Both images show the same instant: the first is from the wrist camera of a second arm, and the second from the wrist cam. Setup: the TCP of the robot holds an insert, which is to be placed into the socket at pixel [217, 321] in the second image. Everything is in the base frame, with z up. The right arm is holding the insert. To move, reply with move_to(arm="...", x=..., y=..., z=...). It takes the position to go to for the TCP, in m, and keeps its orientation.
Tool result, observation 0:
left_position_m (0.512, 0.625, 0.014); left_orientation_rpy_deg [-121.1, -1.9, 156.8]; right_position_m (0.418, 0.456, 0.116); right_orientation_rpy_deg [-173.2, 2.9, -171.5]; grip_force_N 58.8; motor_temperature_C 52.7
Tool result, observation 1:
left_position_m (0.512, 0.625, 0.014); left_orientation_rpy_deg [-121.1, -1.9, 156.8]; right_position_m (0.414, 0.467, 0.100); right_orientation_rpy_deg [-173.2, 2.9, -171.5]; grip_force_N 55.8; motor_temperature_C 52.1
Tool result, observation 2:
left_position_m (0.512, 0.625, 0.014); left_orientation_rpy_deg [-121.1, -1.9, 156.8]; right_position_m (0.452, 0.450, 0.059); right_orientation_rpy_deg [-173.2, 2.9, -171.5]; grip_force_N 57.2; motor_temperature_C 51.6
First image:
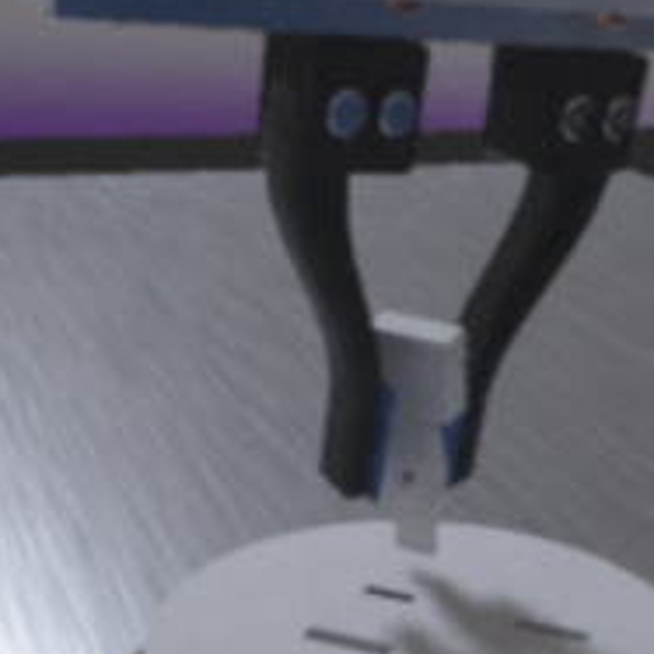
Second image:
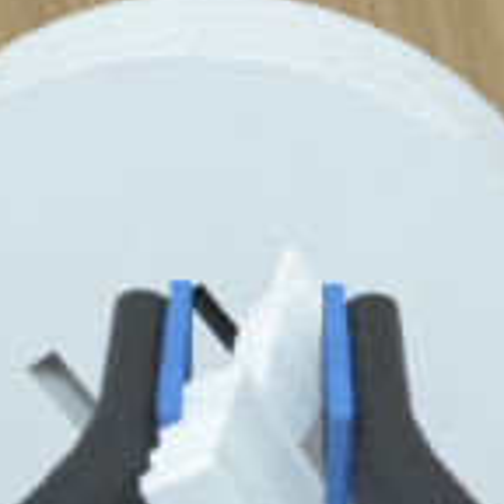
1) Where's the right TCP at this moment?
(0.452, 0.450, 0.059)

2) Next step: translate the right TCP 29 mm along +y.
move_to(arm="right", x=0.452, y=0.479, z=0.059)

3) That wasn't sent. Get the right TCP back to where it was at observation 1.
move_to(arm="right", x=0.414, y=0.467, z=0.100)

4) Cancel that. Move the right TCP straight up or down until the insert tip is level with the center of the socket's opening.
move_to(arm="right", x=0.452, y=0.450, z=0.056)
